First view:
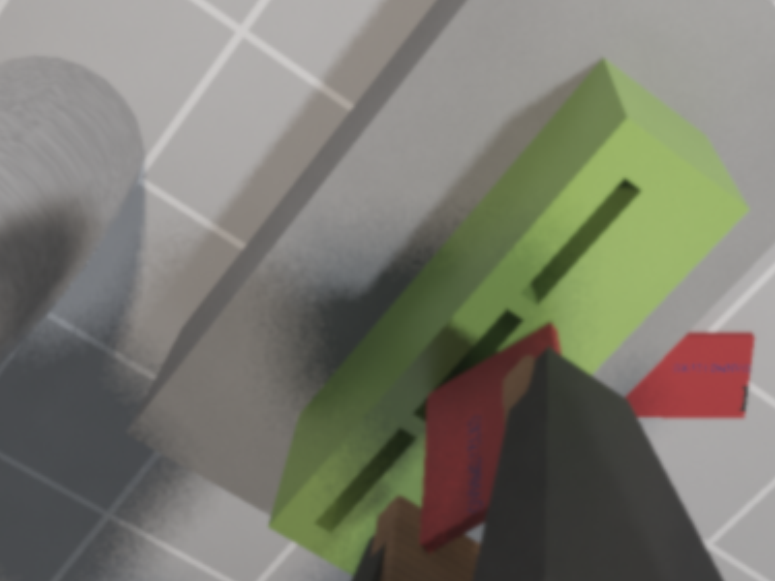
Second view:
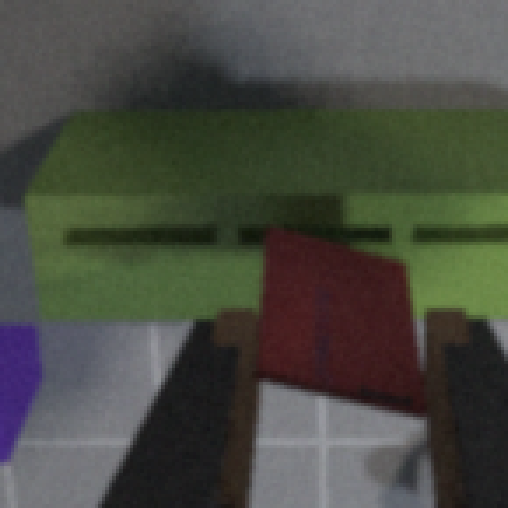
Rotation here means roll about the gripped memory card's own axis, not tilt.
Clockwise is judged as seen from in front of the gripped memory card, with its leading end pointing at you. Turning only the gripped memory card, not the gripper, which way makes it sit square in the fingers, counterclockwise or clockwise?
clockwise
